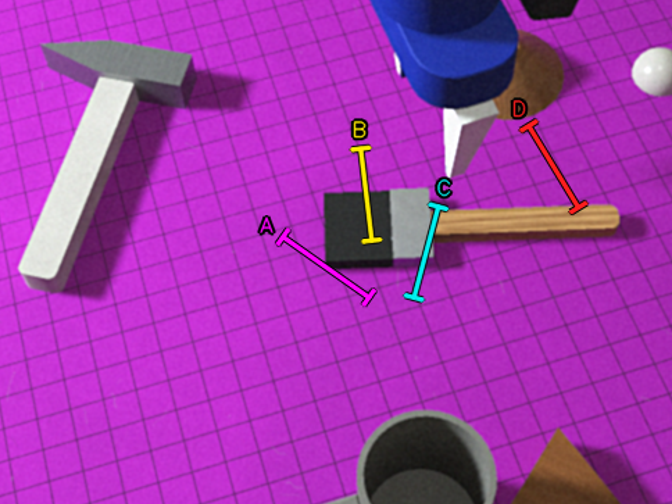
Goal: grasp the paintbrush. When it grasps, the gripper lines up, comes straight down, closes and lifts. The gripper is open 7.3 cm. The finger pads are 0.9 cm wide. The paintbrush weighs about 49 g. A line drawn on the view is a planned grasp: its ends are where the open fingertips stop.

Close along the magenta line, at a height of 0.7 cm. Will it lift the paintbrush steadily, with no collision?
No
